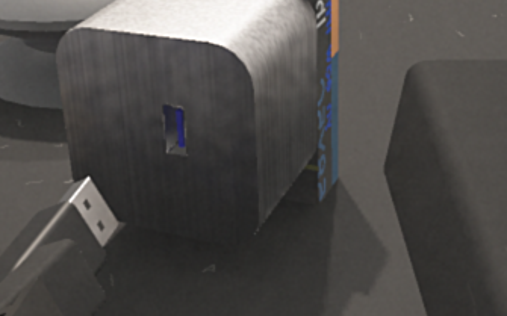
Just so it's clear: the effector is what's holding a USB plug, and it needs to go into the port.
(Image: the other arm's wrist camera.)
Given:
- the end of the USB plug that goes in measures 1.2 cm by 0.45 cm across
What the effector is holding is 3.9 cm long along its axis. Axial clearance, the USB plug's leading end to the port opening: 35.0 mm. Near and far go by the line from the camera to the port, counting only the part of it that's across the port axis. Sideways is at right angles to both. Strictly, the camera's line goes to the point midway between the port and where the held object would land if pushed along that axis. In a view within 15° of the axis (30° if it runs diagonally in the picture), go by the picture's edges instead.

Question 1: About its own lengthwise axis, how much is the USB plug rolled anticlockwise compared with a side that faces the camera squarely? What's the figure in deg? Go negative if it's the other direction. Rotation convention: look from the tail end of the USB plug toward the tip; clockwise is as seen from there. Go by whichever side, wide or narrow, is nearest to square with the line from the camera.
-25.4

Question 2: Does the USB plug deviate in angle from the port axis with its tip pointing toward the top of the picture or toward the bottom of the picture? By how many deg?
6.0° up

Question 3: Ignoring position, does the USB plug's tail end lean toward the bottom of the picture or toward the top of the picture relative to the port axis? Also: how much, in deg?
6.0° down

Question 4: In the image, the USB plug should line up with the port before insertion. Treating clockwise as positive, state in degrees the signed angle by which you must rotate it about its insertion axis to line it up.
+27.5°

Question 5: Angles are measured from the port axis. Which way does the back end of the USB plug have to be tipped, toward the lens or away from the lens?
Away from the lens
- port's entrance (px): [174, 130]
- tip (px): [96, 203]
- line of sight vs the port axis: 39.0°
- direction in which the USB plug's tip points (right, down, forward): [0.34, -0.42, 0.84]
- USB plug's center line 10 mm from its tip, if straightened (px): [70, 228]
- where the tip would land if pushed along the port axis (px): [173, 130]
